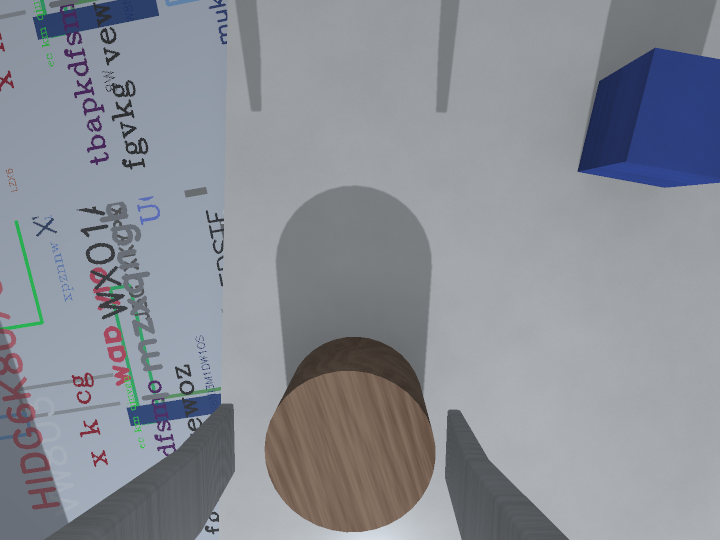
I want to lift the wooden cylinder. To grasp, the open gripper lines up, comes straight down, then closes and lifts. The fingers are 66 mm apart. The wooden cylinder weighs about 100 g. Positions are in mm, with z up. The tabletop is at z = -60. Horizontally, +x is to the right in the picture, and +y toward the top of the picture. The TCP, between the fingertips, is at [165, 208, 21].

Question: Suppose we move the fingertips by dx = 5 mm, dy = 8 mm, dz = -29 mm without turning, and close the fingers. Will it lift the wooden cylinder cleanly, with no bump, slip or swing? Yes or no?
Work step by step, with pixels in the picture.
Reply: Open fingertips: [271, 378] and [448, 383]
Their height above the table: 52 mm
Way in: clear.
Between the pads: nothing. They close 4 mm short of it.
Answer: No

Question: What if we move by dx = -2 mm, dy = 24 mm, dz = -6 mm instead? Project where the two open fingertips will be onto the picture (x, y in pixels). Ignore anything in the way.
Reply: [230, 357] and [438, 362]

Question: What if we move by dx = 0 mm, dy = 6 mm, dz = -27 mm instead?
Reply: [256, 387] and [434, 391]

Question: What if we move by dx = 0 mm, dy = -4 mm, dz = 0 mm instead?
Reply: [234, 451] and [445, 457]

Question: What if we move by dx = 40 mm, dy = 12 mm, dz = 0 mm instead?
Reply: [363, 403] and [581, 409]
